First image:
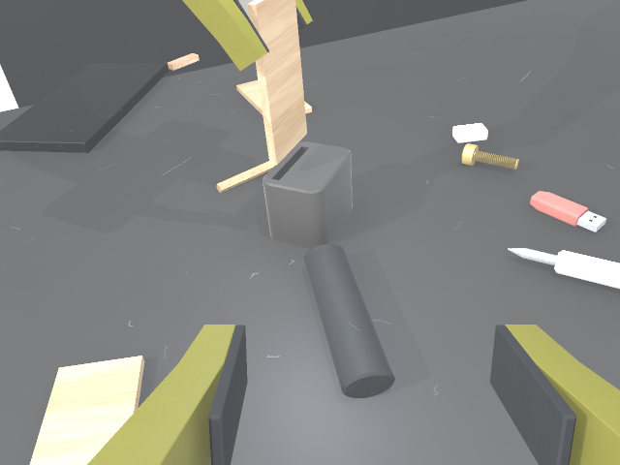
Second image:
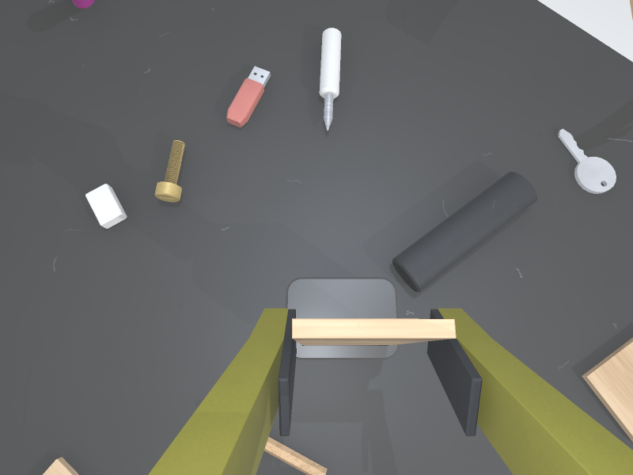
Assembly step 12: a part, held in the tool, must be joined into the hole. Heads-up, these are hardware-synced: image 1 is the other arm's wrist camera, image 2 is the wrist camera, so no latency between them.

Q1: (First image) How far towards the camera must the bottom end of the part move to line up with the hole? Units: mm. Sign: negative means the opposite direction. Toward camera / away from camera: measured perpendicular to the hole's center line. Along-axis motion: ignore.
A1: -0.2
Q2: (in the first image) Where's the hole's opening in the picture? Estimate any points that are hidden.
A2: (291, 162)
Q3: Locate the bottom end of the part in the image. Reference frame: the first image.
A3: (289, 148)
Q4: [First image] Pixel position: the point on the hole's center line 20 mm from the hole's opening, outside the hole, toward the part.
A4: (288, 134)
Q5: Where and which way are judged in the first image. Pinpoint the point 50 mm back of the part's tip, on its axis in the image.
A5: (280, 69)
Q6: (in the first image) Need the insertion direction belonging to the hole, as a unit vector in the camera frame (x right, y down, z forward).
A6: [0.07, 0.79, 0.61]
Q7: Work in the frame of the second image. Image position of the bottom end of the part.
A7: (347, 339)
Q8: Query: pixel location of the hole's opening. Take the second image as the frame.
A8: (345, 340)
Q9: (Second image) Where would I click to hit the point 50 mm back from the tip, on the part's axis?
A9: (357, 335)
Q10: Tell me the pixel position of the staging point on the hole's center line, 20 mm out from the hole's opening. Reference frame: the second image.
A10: (348, 338)
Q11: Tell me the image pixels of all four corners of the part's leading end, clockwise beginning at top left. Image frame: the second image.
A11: (302, 334), (391, 334), (392, 345), (302, 345)
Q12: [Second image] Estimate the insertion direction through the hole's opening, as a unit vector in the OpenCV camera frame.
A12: [0.00, 0.27, 0.96]
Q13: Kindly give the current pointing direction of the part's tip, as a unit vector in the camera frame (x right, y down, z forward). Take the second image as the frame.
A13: [0.00, 0.27, 0.96]
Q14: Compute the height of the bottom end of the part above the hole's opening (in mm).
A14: 10.3 mm
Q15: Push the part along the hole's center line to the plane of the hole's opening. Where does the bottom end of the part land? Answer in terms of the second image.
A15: (345, 340)
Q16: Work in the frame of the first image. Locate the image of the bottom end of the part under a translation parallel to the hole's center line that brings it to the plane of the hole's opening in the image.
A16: (290, 162)
